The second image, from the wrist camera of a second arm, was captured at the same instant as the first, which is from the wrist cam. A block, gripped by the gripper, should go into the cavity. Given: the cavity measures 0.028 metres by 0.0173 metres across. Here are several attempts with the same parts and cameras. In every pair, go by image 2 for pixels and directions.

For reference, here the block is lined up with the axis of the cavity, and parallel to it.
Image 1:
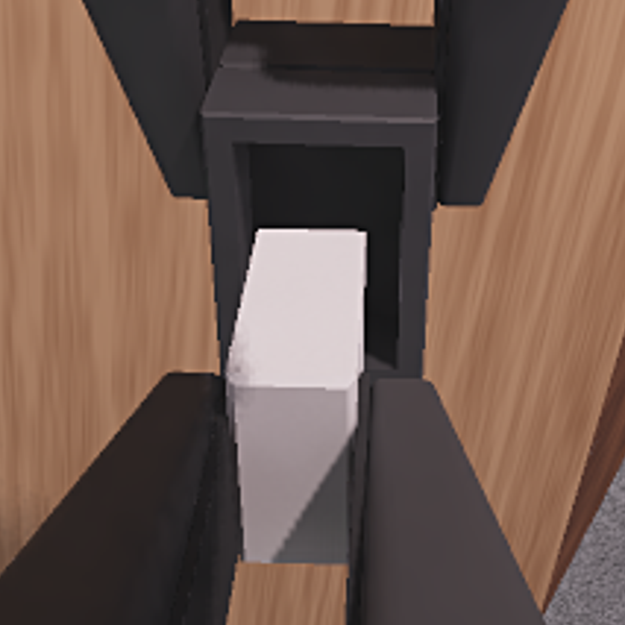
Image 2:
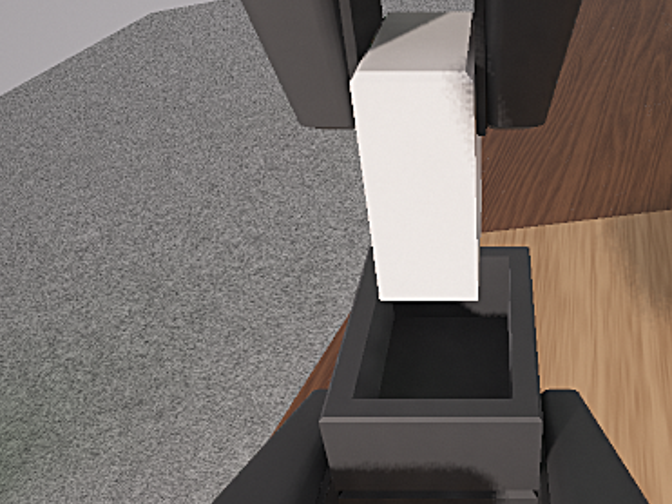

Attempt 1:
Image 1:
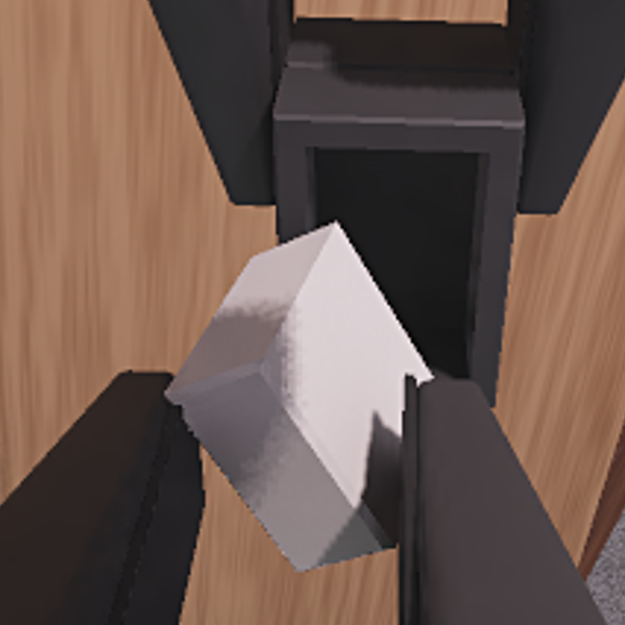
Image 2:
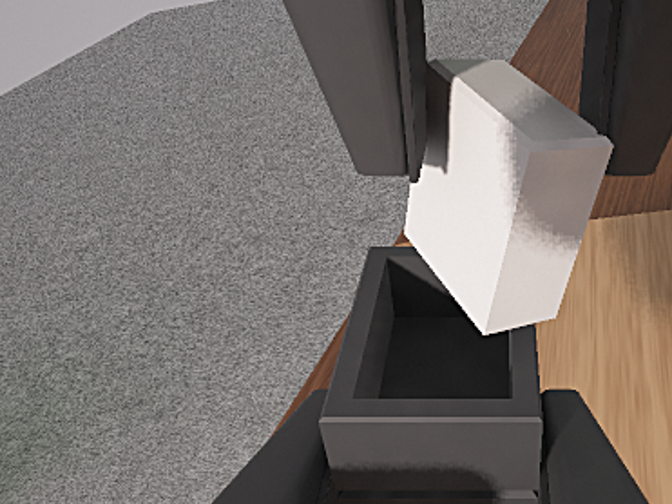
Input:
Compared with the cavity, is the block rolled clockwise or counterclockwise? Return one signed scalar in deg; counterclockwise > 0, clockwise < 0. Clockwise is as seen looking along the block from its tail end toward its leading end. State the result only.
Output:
31
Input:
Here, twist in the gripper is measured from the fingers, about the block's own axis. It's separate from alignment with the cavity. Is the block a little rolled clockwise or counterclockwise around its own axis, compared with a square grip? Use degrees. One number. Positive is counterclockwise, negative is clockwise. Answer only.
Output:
31
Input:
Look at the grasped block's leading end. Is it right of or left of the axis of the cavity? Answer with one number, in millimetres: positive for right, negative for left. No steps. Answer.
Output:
4.5

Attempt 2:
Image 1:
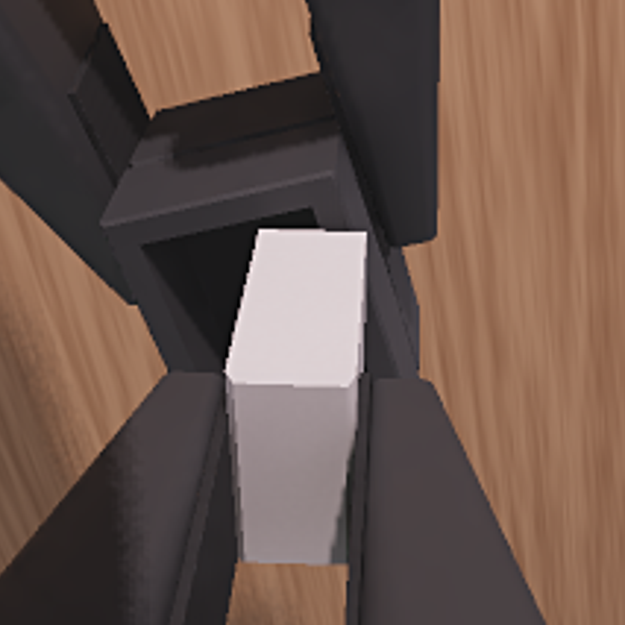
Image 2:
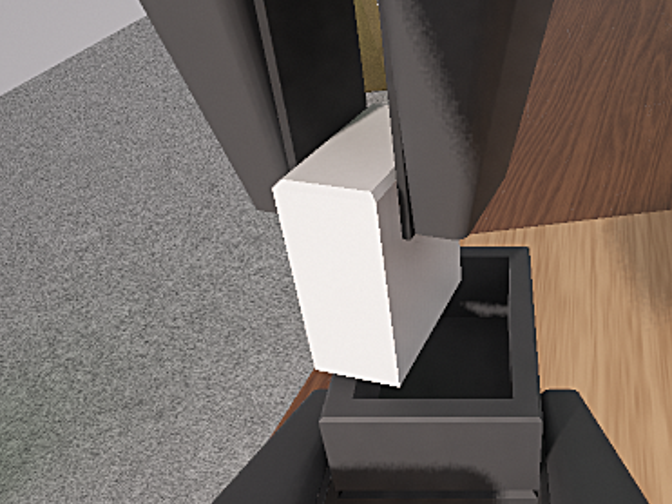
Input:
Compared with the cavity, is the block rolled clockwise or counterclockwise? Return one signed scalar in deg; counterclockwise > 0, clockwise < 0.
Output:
-16
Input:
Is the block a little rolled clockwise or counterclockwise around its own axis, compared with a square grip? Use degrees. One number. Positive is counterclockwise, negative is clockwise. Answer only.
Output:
0
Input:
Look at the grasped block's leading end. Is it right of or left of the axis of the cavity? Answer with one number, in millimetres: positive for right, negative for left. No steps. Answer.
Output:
-5.7

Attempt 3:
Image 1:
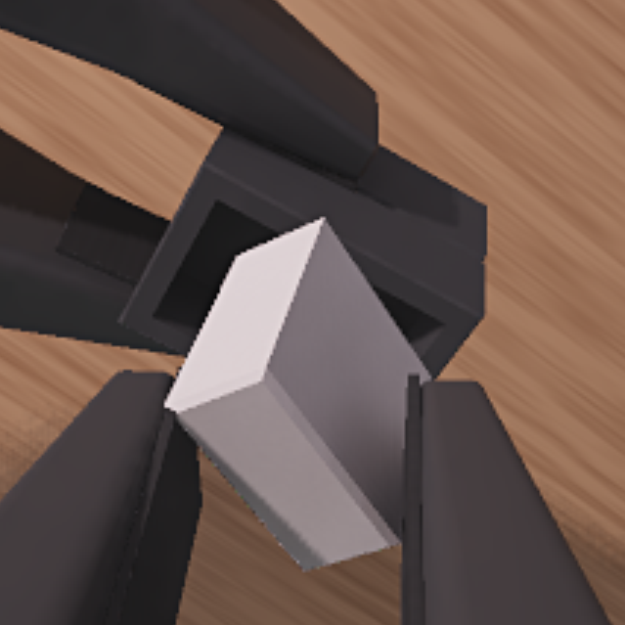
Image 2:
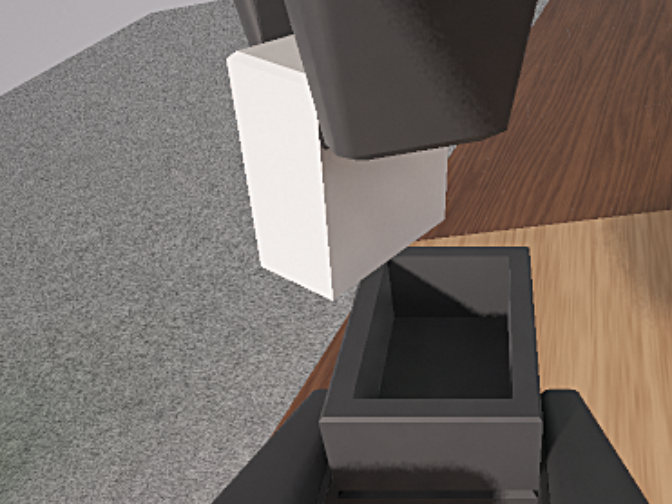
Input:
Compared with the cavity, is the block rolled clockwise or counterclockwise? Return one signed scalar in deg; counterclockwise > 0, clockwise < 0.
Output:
-30
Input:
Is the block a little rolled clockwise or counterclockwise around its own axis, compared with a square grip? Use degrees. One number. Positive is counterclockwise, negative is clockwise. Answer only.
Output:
32
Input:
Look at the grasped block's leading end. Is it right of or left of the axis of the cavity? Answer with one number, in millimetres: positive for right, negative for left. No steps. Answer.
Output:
-8.7
